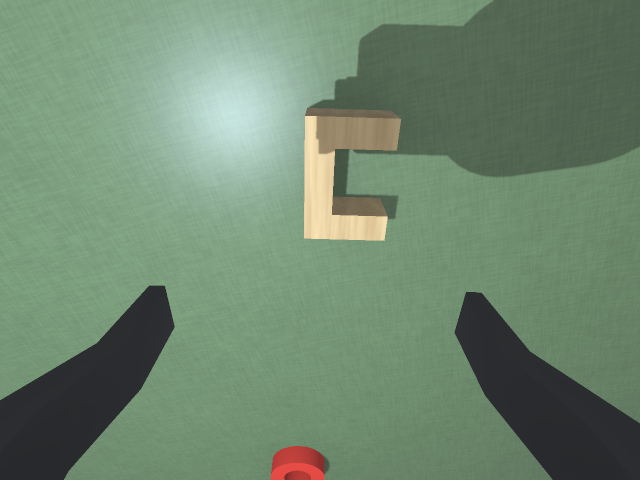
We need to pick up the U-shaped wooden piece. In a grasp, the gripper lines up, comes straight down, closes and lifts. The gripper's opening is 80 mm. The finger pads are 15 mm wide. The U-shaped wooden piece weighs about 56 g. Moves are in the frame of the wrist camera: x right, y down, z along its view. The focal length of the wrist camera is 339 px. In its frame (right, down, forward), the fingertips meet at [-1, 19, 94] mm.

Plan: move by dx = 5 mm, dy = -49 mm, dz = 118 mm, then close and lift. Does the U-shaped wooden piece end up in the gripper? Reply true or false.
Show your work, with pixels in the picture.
Open fingertips: [261, 190] and [389, 193]
Their height above the table: 38 mm
Way in: clear.
Between the pads: nothing. They close 4 mm short of it.
Answer: false
